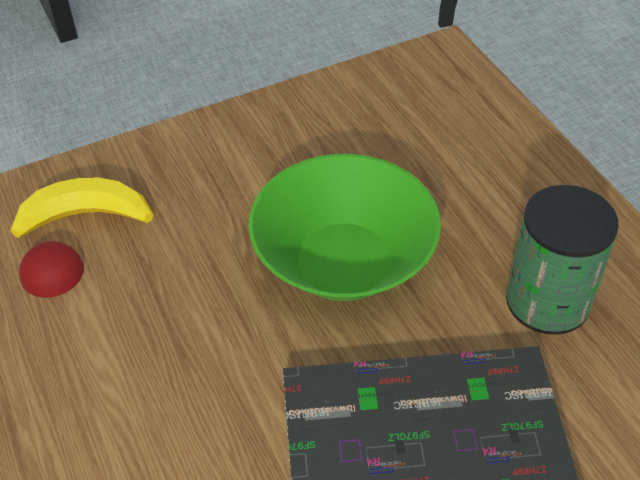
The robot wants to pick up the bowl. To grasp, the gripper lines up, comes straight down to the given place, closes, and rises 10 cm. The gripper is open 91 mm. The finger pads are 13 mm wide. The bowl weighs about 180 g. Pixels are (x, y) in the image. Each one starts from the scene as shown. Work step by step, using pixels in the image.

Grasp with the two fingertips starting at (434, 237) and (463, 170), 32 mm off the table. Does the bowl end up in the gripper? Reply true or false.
Way in: a finger hits the bowl at (439, 226).
Answer: false

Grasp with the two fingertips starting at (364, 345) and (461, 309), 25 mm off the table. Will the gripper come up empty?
Way in: clear.
Between the pads: nothing. They close 17 mm to the side of it.
Answer: Yes
